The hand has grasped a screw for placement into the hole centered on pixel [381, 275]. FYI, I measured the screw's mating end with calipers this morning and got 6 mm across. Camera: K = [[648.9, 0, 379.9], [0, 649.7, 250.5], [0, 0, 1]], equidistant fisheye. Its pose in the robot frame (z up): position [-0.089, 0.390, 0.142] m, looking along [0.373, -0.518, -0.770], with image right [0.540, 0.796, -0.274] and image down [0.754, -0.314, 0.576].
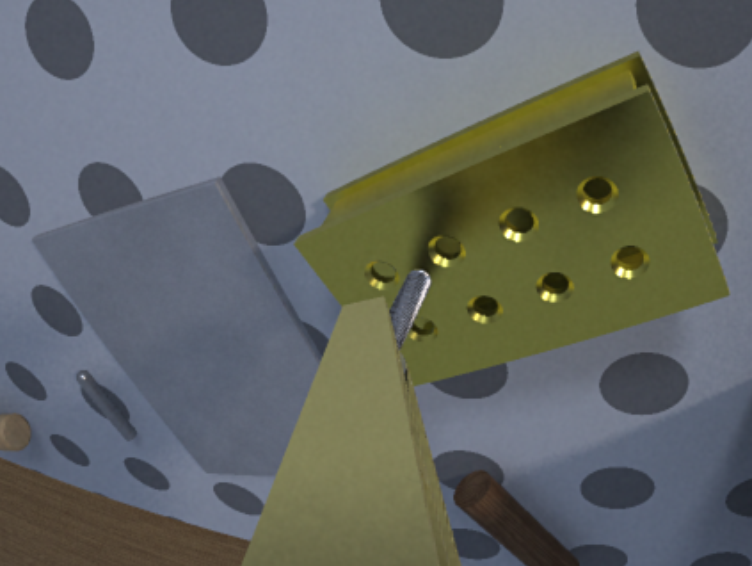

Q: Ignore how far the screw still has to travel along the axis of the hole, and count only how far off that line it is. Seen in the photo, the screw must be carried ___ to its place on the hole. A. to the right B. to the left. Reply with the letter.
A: B
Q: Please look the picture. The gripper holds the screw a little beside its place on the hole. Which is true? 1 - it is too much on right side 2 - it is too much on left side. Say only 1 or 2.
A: 1
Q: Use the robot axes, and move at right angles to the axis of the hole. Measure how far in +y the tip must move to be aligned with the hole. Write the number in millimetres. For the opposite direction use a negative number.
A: -9
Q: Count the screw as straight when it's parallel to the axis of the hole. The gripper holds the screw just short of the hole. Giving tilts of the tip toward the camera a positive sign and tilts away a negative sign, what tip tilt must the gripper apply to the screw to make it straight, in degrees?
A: +4°
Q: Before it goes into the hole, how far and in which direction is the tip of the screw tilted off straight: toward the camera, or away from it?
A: 4° away from the camera
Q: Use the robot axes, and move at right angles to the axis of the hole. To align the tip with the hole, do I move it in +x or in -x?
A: -x
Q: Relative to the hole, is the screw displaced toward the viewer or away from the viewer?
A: Toward the viewer
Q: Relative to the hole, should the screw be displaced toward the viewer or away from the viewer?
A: Away from the viewer
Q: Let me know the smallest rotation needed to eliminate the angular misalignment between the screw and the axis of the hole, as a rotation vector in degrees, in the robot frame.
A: [1, 5, 0]
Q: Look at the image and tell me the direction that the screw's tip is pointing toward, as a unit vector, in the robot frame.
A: [0.09, -0.01, -1.00]
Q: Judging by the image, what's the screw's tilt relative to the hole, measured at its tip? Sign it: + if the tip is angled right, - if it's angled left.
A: 4°
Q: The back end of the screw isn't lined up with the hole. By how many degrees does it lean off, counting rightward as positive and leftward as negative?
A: -4°
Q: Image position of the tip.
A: (419, 279)
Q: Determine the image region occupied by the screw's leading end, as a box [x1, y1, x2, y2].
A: [407, 269, 431, 290]
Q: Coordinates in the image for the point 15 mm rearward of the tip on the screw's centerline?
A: (400, 317)
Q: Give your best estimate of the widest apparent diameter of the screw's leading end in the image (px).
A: 25 px
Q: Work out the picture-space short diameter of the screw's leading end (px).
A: 20 px
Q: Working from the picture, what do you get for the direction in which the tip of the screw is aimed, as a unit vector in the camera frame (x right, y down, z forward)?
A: [0.32, -0.50, 0.81]
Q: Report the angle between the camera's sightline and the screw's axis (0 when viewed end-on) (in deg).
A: 37°
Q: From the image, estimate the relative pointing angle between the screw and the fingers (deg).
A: 20°
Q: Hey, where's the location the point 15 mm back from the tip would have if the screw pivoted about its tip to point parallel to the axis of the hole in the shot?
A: (403, 322)
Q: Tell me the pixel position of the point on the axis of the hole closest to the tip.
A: (379, 280)
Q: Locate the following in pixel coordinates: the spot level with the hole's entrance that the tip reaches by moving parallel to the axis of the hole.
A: (421, 275)
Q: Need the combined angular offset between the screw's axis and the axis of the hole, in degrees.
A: 5°
